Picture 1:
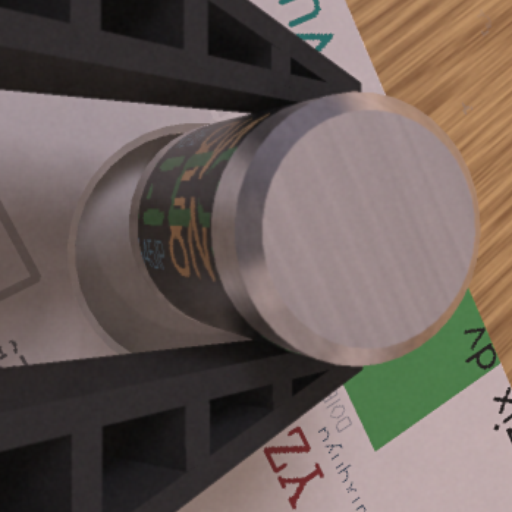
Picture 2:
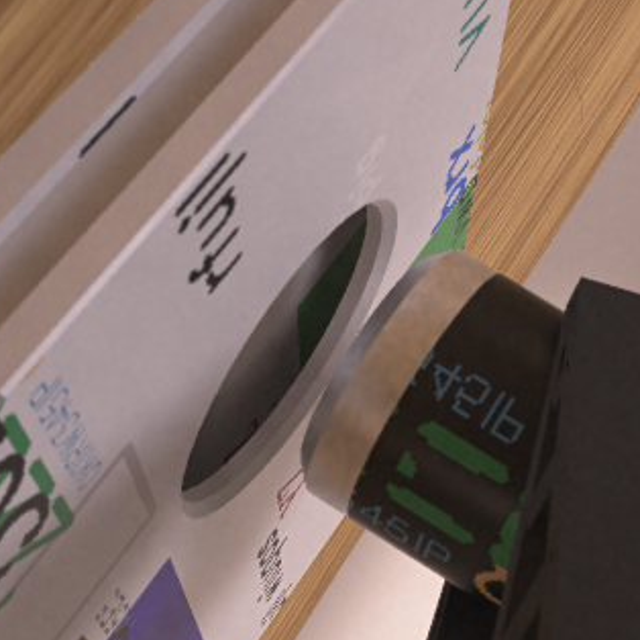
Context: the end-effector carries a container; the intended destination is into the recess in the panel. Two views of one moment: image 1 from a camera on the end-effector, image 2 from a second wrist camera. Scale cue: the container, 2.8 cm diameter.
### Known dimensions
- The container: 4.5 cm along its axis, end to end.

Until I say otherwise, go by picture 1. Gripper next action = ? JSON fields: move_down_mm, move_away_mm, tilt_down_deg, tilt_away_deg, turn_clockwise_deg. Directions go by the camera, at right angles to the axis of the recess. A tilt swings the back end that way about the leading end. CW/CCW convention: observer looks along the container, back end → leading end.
{"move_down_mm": 3.9, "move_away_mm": -1.2, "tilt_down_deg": 0, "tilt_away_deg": 0, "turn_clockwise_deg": 0}
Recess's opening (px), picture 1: (202, 250)
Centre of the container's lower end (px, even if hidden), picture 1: (227, 224)
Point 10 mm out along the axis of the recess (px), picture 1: (224, 252)
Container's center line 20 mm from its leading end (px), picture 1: (282, 226)
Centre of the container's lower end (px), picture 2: (370, 360)
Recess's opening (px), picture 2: (296, 359)
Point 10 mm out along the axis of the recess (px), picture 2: (380, 410)
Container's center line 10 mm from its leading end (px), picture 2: (456, 413)
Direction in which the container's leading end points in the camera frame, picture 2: [-0.85, -0.51, 0.10]
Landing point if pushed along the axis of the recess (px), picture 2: (313, 325)
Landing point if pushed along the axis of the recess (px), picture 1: (212, 224)
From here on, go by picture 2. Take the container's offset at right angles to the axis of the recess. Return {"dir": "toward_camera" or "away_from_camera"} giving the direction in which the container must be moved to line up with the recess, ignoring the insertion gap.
{"dir": "away_from_camera"}
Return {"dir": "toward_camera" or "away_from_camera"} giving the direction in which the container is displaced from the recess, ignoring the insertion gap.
{"dir": "toward_camera"}
